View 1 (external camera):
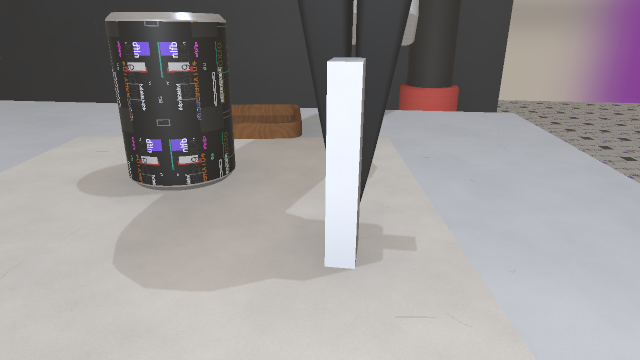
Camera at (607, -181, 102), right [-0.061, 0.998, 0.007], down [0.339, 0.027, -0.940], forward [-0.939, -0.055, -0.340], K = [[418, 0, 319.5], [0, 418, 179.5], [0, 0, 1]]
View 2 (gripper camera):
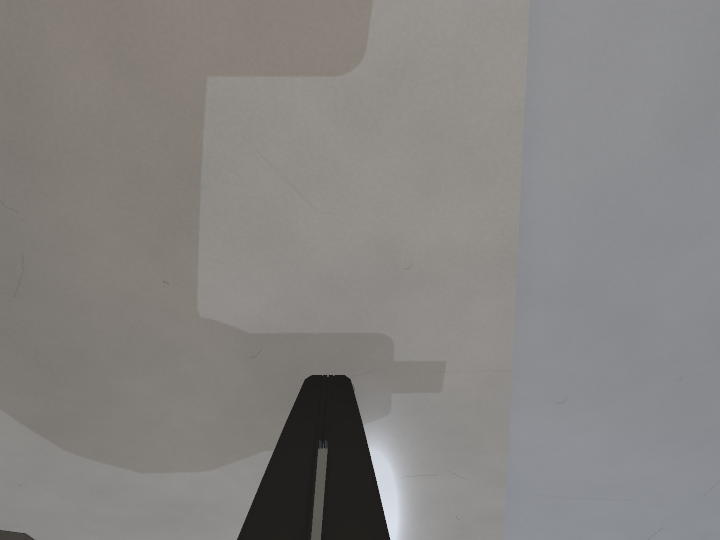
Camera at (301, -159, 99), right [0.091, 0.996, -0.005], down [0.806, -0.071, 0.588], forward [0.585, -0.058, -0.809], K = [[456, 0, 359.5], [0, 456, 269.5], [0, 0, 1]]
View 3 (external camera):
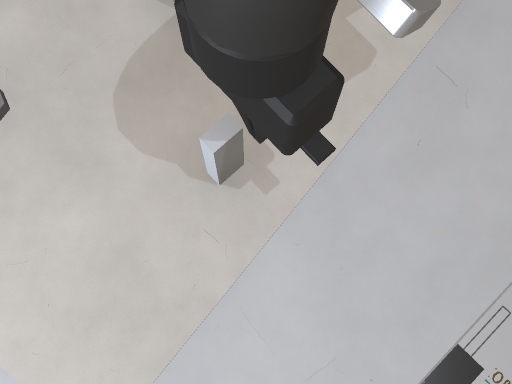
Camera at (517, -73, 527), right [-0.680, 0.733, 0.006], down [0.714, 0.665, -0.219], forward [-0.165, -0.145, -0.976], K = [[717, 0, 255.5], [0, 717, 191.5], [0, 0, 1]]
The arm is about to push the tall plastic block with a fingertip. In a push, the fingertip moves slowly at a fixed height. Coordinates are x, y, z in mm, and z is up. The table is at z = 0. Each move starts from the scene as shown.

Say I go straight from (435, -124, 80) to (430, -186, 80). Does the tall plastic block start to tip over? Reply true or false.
true

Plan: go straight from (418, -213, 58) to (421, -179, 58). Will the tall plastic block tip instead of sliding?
Yes.
